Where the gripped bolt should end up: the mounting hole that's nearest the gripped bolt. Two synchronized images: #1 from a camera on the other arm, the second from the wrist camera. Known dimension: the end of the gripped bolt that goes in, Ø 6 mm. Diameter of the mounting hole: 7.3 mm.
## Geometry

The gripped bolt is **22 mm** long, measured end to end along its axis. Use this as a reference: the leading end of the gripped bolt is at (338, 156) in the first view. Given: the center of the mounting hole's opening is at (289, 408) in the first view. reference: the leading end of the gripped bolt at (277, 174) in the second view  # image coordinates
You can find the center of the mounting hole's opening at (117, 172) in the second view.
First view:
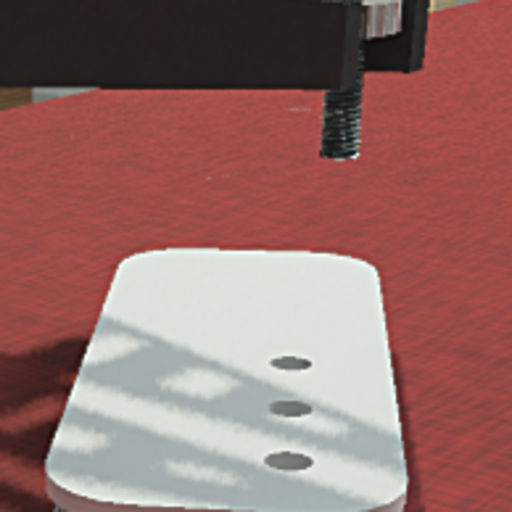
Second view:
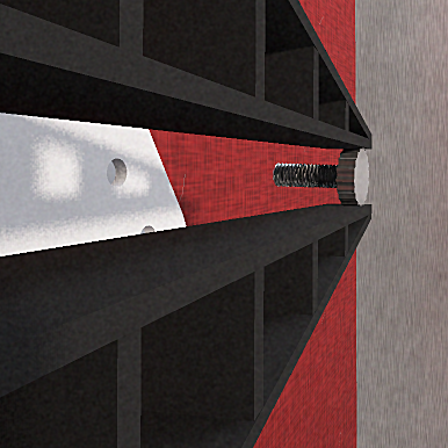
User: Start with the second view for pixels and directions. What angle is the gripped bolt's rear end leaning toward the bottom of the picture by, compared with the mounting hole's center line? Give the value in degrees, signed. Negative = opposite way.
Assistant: 1.3

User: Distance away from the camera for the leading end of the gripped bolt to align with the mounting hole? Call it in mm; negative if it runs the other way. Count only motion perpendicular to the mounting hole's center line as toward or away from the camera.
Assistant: -5

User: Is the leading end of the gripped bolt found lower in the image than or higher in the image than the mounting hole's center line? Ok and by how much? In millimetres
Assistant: 0 mm
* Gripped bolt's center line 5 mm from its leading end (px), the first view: (341, 121)
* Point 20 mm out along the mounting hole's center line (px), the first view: (298, 287)
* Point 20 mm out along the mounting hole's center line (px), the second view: (189, 173)
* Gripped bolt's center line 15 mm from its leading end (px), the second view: (334, 176)
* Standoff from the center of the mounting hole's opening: 41 mm
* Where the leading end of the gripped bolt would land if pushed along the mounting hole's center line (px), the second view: (131, 173)
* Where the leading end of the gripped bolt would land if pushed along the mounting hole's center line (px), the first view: (317, 417)
